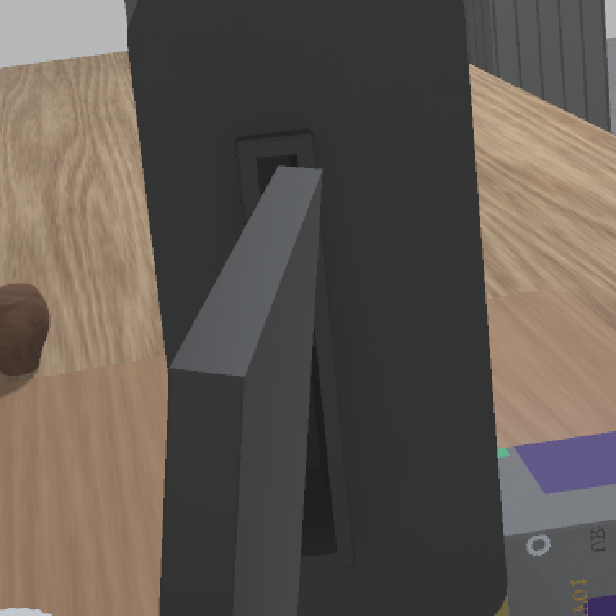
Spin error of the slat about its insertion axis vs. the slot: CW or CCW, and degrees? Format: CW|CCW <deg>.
CW 9

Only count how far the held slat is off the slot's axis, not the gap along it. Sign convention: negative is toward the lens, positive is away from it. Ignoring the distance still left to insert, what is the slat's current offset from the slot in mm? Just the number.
-7.0

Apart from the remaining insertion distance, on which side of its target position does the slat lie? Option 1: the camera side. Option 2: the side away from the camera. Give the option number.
1

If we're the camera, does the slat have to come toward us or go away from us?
away from us

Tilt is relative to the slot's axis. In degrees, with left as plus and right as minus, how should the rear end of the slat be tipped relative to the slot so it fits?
-10°

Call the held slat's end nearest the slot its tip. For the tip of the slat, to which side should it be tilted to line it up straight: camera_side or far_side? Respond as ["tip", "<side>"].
["tip", "camera_side"]

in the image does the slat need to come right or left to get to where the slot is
right
